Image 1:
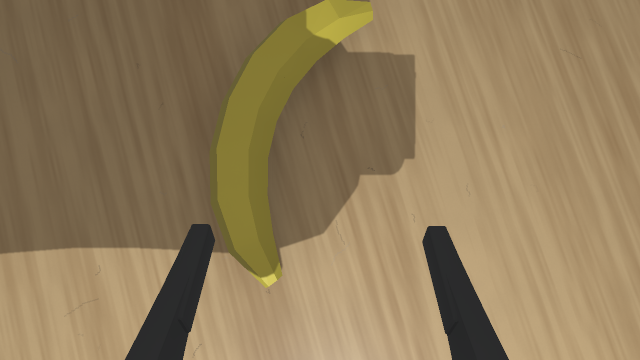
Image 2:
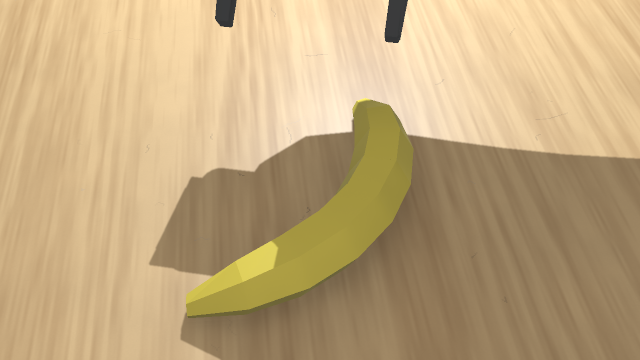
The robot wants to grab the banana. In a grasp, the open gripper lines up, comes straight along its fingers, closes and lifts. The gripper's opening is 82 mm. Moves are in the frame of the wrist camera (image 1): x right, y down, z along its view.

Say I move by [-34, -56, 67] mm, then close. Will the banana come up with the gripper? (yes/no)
yes

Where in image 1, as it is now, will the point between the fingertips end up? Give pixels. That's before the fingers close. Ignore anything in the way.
[261, 118]

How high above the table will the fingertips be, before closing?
13 mm

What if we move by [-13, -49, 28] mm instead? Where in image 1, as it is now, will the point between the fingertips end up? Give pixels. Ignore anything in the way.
[291, 119]

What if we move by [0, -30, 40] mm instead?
[319, 162]

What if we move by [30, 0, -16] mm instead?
[406, 240]

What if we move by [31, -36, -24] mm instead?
[416, 130]

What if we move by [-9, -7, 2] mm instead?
[295, 213]

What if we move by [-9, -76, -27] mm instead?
[289, 1]

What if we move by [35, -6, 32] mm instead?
[391, 210]

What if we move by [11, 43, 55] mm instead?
[339, 296]
